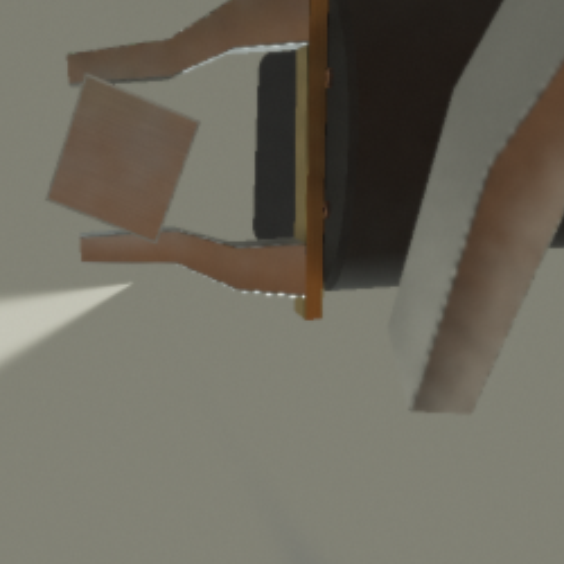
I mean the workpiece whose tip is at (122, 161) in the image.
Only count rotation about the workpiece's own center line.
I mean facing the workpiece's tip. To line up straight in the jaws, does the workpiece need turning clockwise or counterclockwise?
counterclockwise
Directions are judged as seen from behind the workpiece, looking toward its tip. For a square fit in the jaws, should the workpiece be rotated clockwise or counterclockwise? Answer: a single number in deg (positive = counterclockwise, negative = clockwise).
-24
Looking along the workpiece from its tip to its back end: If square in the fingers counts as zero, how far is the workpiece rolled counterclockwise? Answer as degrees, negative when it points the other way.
-24
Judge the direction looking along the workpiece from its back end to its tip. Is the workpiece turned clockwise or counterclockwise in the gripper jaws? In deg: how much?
24° counterclockwise
